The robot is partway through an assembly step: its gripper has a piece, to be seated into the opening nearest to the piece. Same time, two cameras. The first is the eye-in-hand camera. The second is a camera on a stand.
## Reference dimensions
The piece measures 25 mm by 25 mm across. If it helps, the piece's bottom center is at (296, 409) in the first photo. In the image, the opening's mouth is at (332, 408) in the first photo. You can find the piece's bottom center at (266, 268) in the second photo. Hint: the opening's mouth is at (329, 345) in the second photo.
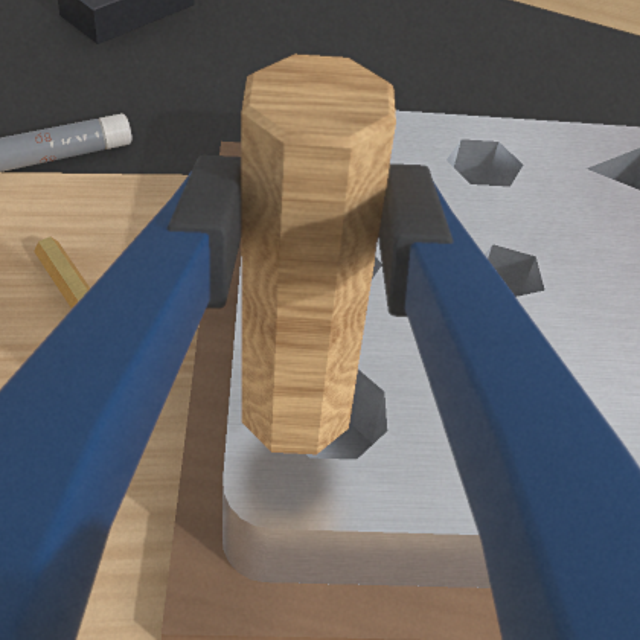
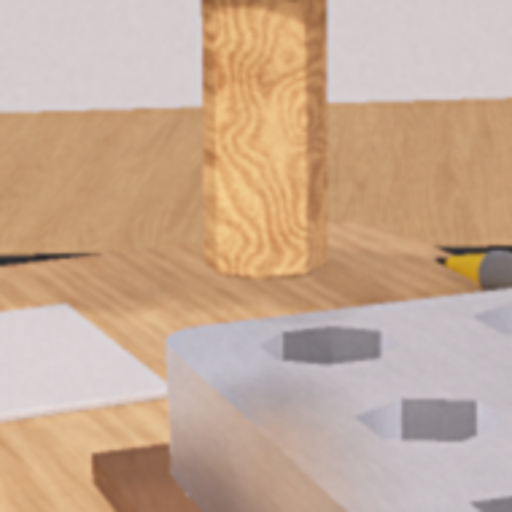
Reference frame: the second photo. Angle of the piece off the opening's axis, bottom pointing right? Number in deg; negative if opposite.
-1
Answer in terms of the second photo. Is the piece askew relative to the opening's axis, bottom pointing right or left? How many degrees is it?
Left, 1°
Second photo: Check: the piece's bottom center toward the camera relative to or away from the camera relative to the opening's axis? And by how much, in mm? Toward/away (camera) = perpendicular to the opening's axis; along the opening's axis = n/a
Away, 7 mm
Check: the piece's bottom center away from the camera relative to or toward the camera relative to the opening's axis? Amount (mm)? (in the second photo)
Away, 7 mm
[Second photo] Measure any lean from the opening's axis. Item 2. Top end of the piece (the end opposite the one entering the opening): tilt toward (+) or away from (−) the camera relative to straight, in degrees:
-2°
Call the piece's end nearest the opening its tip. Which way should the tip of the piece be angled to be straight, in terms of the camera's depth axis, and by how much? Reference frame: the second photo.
Away from the camera, 2°
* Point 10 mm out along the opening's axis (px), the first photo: (336, 387)
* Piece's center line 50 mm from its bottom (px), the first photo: (306, 266)
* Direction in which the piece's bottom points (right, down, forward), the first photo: [-0.07, 0.74, 0.67]
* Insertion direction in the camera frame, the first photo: [-0.09, 0.72, 0.69]
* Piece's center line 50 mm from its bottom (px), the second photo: (264, 40)
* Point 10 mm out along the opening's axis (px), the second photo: (328, 300)
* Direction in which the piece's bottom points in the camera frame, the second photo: [0.03, 0.97, 0.26]
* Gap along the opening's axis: 16 mm
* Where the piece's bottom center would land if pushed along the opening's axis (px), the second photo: (268, 338)
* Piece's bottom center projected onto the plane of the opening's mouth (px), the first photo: (291, 443)
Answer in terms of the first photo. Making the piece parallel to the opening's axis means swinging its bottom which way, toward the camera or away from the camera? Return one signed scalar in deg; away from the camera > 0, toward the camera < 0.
+2
